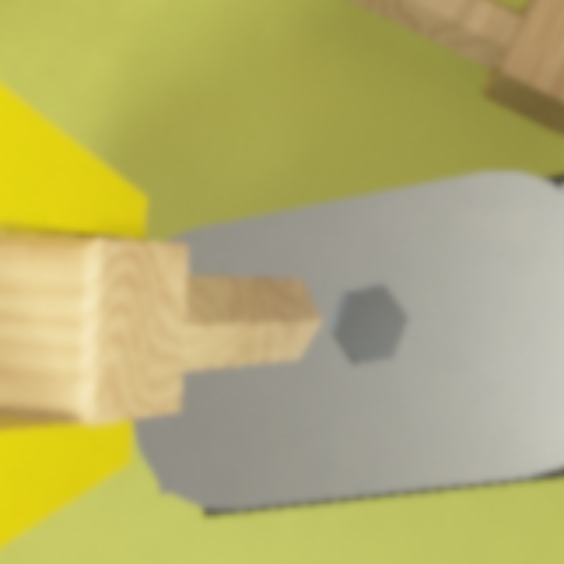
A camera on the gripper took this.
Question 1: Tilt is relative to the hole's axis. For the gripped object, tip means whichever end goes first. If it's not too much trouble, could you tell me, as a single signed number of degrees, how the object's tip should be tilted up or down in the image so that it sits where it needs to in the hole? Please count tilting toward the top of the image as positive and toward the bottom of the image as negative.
-3°
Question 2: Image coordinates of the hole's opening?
[368, 324]
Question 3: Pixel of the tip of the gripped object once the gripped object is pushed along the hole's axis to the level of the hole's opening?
[361, 325]
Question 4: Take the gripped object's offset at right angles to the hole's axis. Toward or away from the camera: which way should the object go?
Toward the camera
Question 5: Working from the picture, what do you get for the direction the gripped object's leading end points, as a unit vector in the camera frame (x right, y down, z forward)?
[0.38, -0.02, 0.92]
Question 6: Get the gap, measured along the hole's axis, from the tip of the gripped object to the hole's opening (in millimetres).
30 mm
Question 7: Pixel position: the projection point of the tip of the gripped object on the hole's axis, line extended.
[286, 316]
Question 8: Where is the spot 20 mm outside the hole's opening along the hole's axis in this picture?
[316, 319]
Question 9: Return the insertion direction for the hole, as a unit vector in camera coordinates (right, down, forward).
[0.38, 0.02, 0.92]
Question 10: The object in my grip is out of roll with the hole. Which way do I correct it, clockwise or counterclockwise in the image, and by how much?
Counterclockwise, by 12°.
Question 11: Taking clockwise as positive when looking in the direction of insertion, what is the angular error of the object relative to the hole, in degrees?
12°
